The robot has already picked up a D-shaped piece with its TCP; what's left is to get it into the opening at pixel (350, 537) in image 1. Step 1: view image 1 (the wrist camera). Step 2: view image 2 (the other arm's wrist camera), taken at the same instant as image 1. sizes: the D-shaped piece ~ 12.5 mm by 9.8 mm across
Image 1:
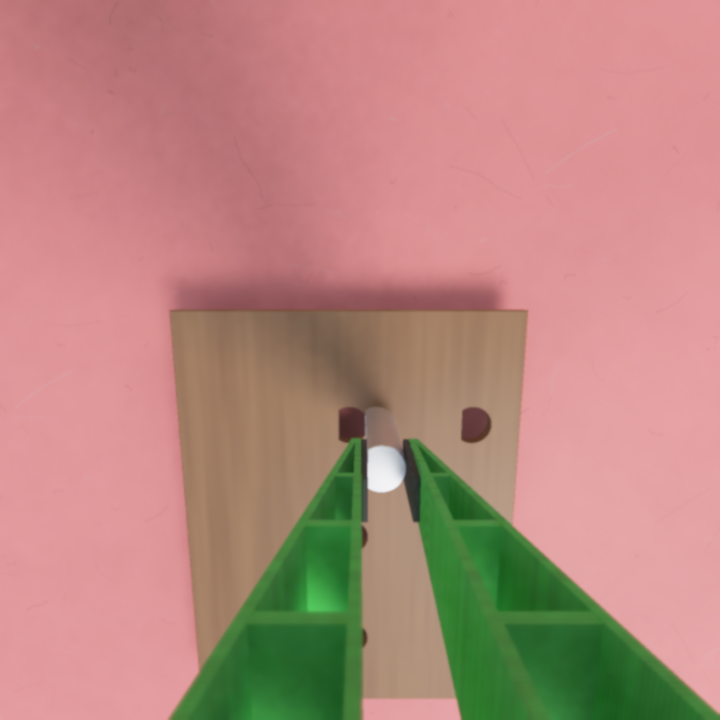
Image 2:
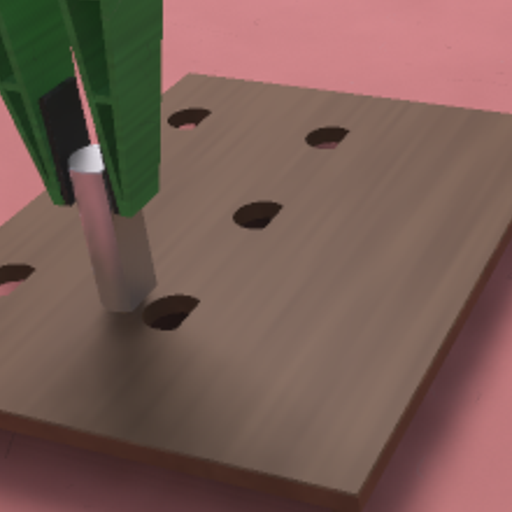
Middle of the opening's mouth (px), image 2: [260, 215]
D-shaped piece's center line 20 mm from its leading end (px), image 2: [112, 213]
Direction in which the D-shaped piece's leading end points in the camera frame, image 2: [0.03, 0.80, 0.60]

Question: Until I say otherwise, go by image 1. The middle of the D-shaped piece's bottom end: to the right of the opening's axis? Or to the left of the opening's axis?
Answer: Right

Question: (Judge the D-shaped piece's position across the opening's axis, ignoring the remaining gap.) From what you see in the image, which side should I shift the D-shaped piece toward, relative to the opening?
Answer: The left
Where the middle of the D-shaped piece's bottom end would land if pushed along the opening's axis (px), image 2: [133, 308]
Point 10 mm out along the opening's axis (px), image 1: [349, 555]
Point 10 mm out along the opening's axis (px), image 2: [255, 177]
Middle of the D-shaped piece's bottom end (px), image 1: [376, 424]
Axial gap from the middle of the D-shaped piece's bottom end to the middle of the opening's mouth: 3.1 mm
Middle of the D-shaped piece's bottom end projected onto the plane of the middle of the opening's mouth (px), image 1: [375, 421]

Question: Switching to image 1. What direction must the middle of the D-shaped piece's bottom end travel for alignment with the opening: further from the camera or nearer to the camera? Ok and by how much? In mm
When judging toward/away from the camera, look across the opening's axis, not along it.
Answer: 42.6 mm further

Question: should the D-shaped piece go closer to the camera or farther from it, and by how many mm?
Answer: farther from the camera, 42.6 mm
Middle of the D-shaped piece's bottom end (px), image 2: [130, 296]
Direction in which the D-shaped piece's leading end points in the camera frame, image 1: [0.00, -0.18, 0.98]
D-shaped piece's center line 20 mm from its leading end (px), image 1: [379, 449]
